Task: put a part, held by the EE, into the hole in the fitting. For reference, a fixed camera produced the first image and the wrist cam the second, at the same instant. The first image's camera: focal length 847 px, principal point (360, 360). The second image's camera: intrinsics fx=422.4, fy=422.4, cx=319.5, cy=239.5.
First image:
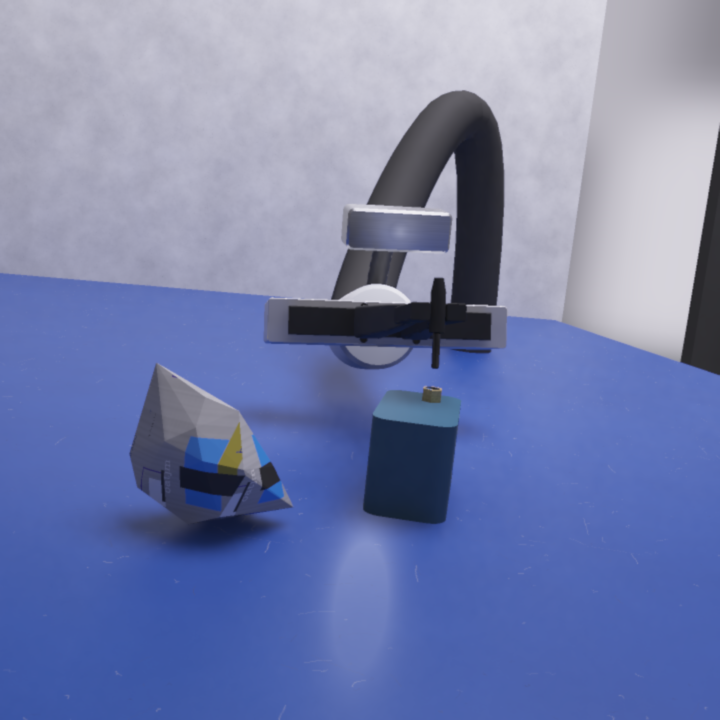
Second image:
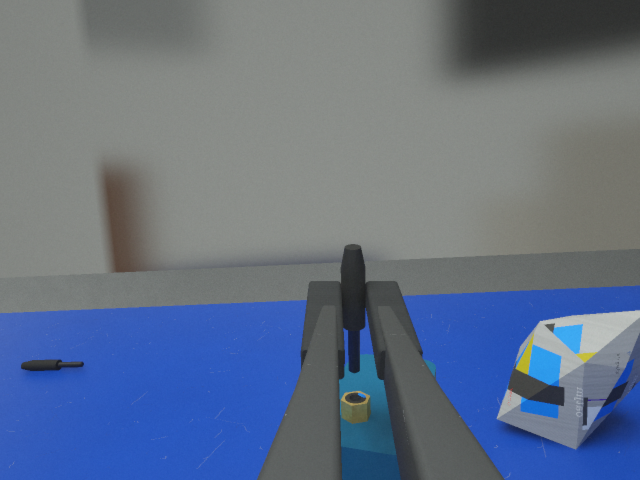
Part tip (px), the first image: (435, 368)
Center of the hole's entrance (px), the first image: (432, 388)
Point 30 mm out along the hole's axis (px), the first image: (439, 328)
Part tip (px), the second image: (354, 370)
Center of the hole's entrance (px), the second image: (355, 397)
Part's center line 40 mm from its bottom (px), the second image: (353, 263)
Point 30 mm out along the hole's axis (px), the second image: (352, 314)
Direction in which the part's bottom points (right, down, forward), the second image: [0.04, 0.94, 0.34]
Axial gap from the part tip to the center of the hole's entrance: 9.9 mm
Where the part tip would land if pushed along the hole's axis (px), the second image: (355, 398)
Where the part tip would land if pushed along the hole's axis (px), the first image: (432, 388)
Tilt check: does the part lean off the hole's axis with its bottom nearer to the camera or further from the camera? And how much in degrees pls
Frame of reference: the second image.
Further, 12°
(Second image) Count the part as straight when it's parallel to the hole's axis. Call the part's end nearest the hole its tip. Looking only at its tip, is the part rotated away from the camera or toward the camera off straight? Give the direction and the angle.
Away from the camera, 12°
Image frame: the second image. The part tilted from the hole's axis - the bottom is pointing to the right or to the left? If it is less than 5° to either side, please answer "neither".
neither
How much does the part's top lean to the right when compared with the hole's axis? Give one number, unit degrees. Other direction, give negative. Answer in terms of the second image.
1
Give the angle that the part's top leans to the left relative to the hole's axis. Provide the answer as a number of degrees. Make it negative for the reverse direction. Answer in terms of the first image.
4
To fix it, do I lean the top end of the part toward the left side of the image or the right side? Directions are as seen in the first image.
Right side
